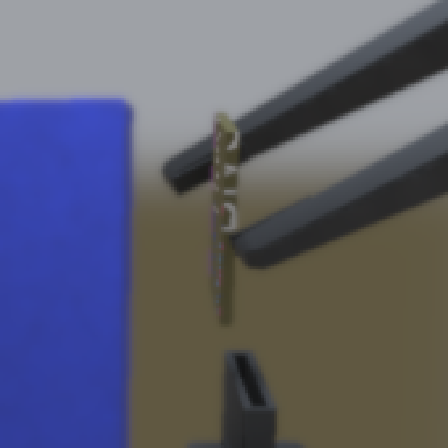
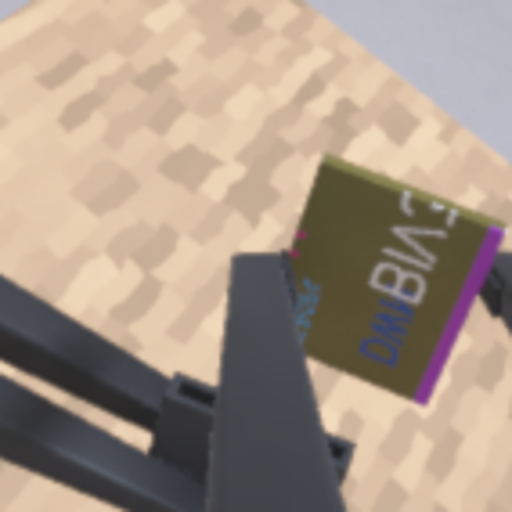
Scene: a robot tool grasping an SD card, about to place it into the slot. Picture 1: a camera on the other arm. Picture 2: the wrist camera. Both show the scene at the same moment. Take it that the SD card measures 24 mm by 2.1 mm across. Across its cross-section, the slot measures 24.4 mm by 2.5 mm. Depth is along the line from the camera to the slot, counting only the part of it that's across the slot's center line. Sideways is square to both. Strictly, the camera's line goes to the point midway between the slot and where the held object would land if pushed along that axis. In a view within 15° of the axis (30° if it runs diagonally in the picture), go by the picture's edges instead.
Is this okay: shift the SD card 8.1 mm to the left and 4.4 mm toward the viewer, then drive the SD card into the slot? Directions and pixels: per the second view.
Yes. It's already straight, so go ahead.
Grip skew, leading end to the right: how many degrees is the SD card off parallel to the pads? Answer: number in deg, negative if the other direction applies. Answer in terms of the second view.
-11.9
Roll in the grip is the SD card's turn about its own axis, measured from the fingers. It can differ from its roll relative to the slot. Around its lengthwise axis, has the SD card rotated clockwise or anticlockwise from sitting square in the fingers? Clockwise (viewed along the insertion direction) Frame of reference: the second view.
clockwise
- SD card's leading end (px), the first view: (219, 304)
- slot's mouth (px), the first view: (248, 378)
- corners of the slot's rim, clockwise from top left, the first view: (232, 353), (246, 353), (267, 406), (251, 406)
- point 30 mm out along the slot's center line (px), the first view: (256, 206)
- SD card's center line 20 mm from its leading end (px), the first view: (223, 192)
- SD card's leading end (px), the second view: (343, 368)
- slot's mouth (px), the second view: (260, 419)
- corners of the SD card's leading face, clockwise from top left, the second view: (264, 329), (429, 398), (425, 408), (259, 338)
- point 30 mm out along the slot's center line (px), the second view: (316, 262)
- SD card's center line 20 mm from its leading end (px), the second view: (385, 261)
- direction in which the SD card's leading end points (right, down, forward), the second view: [-0.19, 0.80, 0.58]
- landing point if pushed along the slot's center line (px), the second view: (323, 420)
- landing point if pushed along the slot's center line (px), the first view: (218, 361)
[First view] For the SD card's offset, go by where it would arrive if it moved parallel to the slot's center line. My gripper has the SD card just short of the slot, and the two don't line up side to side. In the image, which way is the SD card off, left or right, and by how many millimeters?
Left, 5.4 mm
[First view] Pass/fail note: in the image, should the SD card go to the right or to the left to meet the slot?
To the right
